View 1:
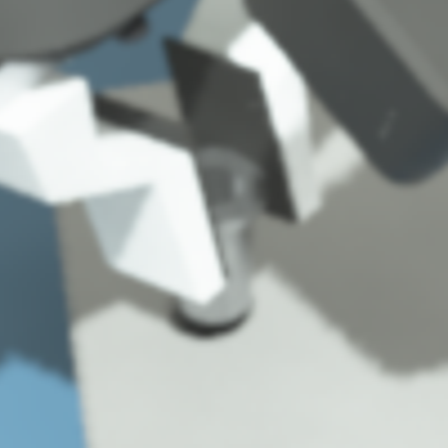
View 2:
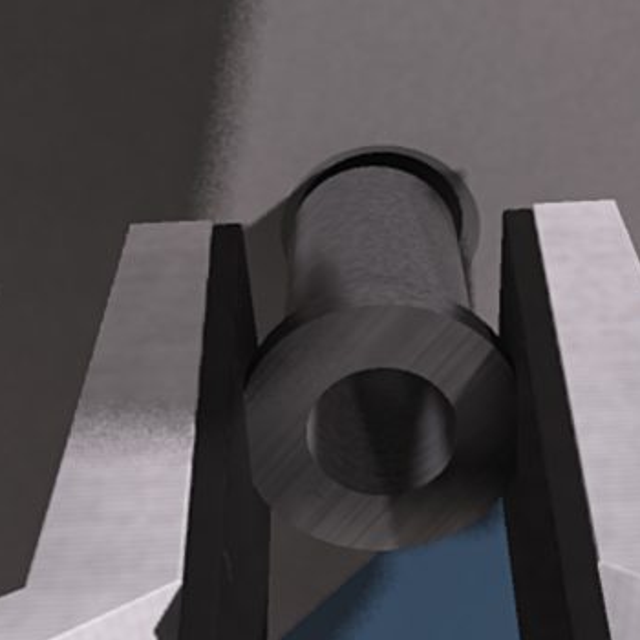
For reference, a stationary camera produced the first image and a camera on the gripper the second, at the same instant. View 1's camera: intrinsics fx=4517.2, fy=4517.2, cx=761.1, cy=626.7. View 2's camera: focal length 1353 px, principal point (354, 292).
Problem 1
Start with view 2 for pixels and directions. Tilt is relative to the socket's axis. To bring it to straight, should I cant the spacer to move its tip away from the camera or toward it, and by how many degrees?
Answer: Tip toward the camera, 8°
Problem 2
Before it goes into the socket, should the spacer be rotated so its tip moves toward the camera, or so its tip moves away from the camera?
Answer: It should be rotated so its tip moves toward the camera.
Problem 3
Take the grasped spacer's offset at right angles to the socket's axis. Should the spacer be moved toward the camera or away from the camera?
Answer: away from the camera
